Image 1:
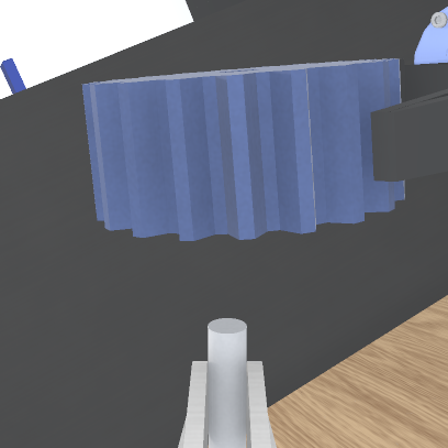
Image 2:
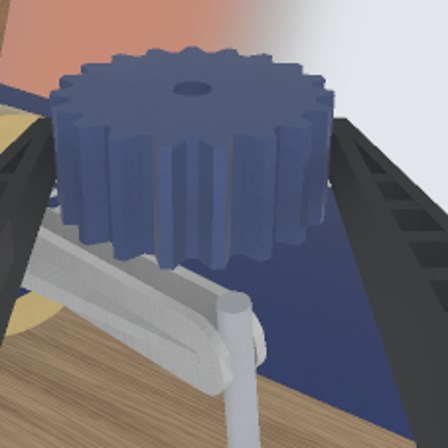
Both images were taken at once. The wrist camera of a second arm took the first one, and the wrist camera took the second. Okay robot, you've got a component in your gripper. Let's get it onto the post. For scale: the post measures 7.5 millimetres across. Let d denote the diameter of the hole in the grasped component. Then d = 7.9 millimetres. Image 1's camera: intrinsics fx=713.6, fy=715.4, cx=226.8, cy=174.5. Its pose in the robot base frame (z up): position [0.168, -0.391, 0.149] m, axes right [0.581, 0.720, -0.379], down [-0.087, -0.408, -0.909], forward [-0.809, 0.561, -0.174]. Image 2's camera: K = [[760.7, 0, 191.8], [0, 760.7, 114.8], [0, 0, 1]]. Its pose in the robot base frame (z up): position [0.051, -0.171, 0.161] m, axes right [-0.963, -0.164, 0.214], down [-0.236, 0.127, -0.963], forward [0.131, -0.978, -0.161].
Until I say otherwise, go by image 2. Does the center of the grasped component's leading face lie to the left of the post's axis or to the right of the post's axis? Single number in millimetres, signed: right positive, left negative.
-7

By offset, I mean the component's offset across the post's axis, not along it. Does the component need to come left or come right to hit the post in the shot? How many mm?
Right, 7 mm

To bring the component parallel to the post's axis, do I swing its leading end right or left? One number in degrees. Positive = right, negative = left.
5

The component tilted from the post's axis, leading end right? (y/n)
no

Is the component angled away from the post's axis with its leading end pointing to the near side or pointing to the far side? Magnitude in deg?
near side, 1 degree

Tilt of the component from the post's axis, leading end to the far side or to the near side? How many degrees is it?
near side, 1 degree

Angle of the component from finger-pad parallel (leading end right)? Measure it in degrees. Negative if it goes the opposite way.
0

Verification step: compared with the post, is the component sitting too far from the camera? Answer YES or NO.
YES

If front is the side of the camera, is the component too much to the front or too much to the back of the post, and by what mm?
Too much to the back, 2 mm.

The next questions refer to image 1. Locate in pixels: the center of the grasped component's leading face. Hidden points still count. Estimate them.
[249, 201]

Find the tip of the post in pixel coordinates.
[227, 325]

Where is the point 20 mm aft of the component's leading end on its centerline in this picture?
[240, 87]

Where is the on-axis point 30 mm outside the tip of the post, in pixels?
[227, 172]

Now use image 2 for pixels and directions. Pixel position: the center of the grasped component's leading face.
[192, 195]

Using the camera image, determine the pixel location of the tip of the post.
[233, 302]

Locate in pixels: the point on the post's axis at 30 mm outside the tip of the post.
[224, 178]

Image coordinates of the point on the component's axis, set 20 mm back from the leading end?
[192, 102]

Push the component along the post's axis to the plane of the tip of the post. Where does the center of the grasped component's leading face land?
[202, 299]

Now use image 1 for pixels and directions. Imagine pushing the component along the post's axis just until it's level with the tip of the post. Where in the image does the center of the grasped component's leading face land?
[248, 337]

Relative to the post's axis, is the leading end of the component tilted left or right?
right

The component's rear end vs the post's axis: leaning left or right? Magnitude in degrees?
left, 5 degrees

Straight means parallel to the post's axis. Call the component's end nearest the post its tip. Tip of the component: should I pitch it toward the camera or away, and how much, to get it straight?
Away, 2°

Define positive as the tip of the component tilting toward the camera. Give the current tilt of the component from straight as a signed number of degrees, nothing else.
2
